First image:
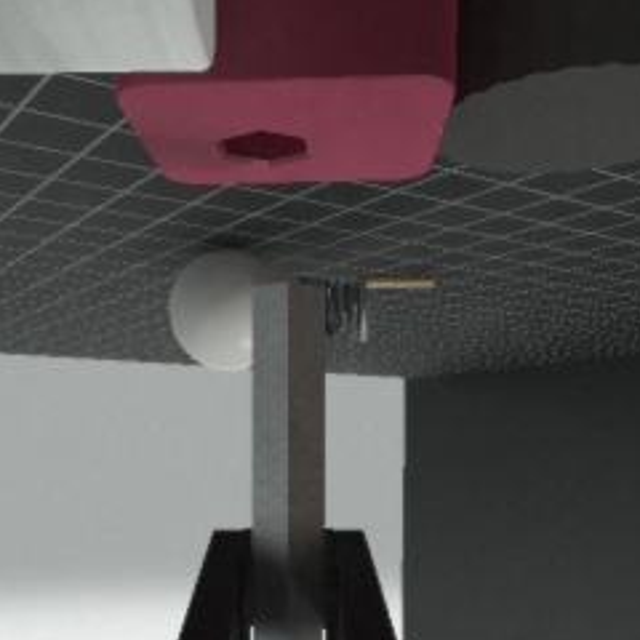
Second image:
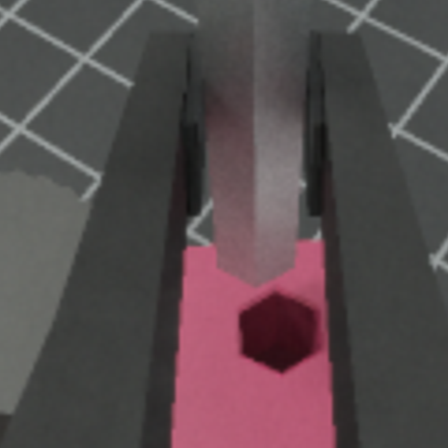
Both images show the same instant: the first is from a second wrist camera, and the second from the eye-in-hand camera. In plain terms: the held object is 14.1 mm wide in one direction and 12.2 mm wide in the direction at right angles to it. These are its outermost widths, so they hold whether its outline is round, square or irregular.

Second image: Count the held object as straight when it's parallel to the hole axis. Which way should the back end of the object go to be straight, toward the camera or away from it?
Away from the camera, by 3°.

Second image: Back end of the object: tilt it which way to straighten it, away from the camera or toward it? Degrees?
Away from the camera, 3°

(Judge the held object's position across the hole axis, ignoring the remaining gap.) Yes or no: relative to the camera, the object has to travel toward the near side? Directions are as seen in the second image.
Yes

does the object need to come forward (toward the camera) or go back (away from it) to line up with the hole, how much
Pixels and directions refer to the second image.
forward, 4.8 mm

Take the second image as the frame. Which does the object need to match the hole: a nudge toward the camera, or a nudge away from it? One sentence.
It needs a nudge toward the camera.

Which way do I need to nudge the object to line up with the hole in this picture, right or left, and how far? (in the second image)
Right, 3.7 mm
